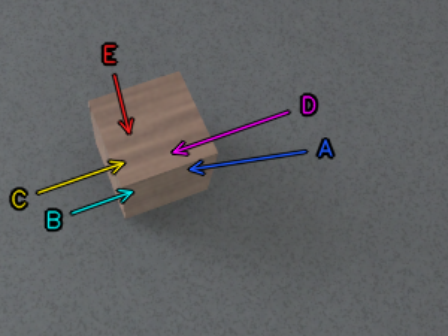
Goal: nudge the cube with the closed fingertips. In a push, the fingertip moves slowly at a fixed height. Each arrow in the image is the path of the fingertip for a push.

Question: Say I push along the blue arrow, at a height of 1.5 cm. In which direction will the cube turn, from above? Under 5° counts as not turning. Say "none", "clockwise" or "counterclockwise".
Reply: clockwise
